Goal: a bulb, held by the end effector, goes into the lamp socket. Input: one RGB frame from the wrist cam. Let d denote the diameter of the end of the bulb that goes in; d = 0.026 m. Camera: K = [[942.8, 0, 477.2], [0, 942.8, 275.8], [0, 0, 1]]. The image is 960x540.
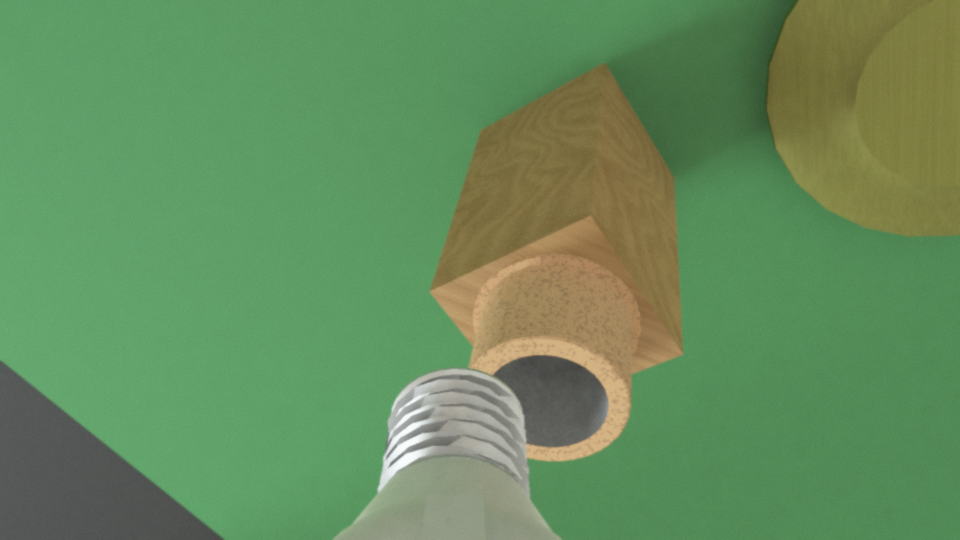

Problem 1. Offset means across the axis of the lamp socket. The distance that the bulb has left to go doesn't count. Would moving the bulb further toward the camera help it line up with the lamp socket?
No

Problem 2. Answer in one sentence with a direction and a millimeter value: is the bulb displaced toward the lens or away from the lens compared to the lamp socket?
It is displaced 14.1 mm toward the lens.

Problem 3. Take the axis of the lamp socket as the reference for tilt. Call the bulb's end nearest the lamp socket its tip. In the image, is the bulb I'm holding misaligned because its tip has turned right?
No

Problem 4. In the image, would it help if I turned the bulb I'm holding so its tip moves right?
Yes

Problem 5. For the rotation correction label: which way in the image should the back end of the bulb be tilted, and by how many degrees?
Left, 7°

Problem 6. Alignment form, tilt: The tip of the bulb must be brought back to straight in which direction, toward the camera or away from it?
The tip must be brought back 6° toward the camera.

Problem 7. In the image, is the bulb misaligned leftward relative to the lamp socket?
Yes
